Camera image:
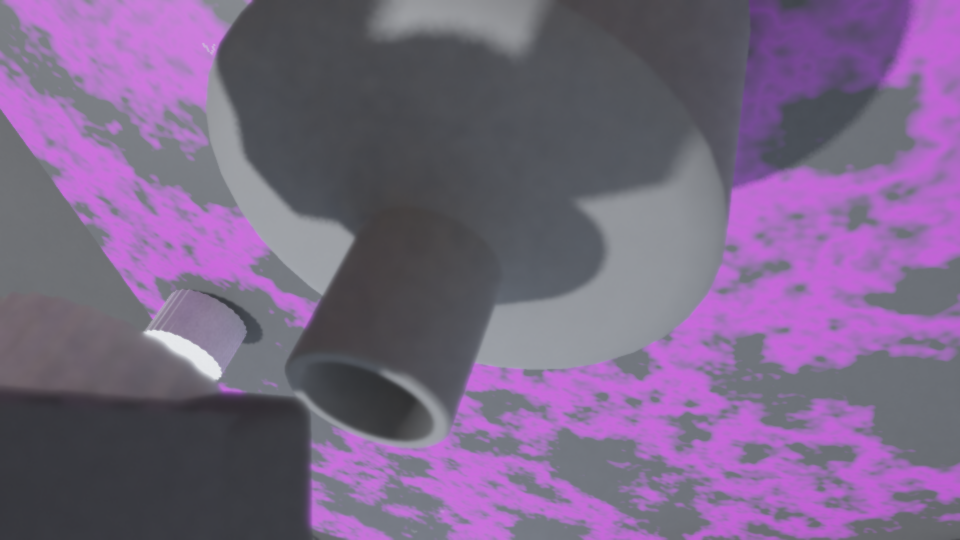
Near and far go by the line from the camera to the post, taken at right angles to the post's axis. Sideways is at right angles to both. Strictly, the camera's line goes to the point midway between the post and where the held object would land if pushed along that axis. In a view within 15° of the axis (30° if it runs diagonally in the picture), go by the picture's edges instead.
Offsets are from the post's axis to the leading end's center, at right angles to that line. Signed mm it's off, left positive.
18.1 mm

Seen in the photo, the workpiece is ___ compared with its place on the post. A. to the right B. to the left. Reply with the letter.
B

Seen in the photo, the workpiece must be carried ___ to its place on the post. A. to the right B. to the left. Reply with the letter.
A
